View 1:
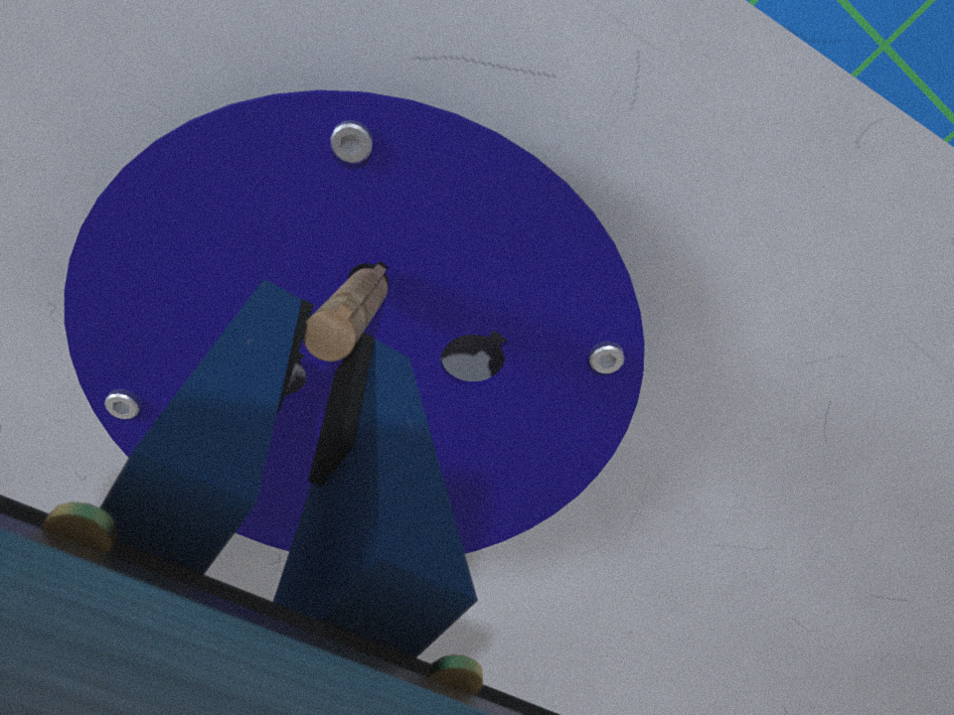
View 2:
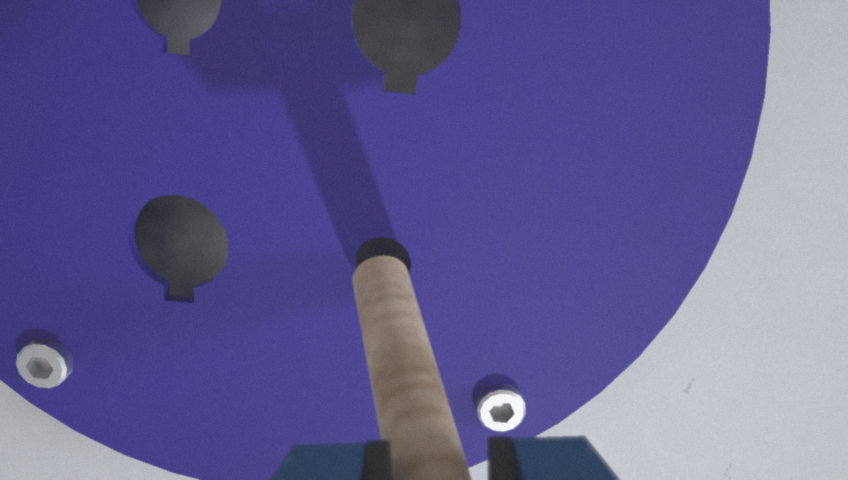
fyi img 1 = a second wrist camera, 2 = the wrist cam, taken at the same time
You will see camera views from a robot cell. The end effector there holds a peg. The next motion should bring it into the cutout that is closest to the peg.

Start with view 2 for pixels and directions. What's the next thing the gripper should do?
Tilt the peg's back end 15° left and 14° toward the camera, pivoting on its leading end. Roll it 9° clockwise, as seen from its back end. Move the peg 0.7 mm toward the camera. Then slide it straight in.
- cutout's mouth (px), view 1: (368, 281)
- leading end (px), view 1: (368, 287)
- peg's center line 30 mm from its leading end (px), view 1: (339, 322)
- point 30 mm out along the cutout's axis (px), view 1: (344, 377)
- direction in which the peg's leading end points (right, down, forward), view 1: [0.00, -0.26, 0.96]
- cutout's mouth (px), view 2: (382, 264)
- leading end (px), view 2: (380, 277)
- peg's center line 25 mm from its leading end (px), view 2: (419, 437)
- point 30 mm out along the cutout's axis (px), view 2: (359, 386)
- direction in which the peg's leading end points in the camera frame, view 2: [-0.21, -0.56, 0.80]
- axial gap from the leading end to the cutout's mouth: 3.1 mm
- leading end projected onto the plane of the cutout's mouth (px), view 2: (381, 269)
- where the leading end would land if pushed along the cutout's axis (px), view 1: (370, 279)
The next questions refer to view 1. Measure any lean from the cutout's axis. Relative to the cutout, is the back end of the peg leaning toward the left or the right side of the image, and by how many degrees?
Toward the left side, 5 degrees
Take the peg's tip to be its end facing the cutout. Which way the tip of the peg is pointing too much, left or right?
It points too much to the right.
